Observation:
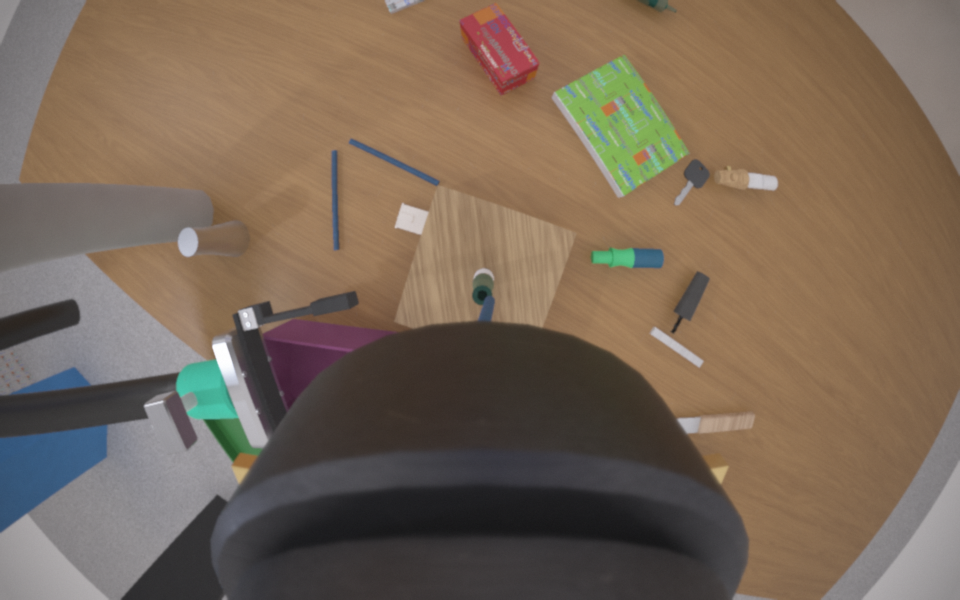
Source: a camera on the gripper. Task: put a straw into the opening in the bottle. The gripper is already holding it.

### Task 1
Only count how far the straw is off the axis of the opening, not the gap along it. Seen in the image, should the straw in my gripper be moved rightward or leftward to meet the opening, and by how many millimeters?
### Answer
Leftward, 4.8 mm
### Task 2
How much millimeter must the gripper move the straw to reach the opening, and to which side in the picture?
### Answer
4.8 mm to the left
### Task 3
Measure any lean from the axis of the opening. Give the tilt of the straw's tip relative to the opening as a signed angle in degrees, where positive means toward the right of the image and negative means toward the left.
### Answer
+2.9°
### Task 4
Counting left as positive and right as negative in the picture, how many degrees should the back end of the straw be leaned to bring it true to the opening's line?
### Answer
-2.9°
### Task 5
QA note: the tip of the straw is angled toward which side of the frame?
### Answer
Right
